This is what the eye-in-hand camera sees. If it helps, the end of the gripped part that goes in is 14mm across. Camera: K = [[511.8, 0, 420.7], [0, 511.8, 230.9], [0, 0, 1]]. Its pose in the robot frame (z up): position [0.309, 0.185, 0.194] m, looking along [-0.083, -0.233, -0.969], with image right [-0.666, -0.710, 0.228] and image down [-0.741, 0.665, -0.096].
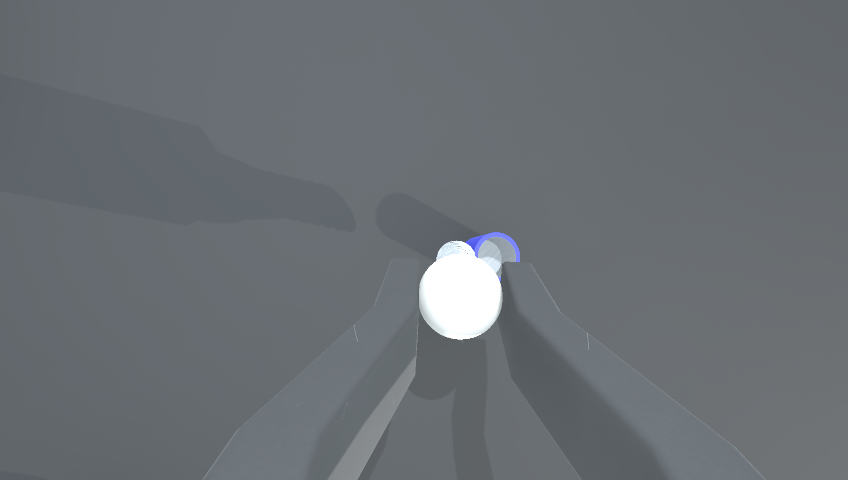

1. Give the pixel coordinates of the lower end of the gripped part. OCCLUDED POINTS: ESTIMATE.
(456, 258)

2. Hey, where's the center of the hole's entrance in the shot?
(497, 257)

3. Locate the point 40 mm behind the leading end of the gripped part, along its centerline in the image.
(461, 313)

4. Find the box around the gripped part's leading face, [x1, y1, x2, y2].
[436, 240, 475, 275]

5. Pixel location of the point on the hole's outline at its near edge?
(478, 259)

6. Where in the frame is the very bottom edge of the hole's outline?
(500, 277)

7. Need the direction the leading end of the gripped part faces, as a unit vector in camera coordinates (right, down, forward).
[0.02, -0.33, 0.94]

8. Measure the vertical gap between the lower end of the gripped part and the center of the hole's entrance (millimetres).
3.2 mm

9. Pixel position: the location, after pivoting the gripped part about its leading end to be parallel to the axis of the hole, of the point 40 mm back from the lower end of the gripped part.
(498, 251)

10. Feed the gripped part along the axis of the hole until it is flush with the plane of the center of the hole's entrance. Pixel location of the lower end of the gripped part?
(453, 258)

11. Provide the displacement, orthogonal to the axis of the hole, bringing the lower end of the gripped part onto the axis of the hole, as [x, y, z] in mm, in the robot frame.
[-10.8, -12.7, 0.0]

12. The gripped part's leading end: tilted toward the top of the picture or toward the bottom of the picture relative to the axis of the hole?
up

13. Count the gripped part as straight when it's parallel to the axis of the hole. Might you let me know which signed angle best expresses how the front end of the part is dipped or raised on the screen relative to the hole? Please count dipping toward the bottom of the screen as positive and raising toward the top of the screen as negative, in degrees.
-23°

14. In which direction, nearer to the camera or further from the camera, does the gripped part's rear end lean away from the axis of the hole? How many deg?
nearer, 18°

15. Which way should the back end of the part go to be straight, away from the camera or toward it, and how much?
Away from the camera, 18 degrees.

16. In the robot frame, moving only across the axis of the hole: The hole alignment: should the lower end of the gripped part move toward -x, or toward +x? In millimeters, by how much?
-x, 10.8 mm

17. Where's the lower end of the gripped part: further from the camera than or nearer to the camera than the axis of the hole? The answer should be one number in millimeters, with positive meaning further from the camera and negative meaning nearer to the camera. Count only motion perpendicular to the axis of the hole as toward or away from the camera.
-16.6

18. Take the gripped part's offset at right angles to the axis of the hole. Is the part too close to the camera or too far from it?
Too close

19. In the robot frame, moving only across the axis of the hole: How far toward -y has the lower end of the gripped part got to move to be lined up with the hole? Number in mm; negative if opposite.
12.7

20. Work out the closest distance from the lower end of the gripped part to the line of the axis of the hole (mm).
16.6 mm
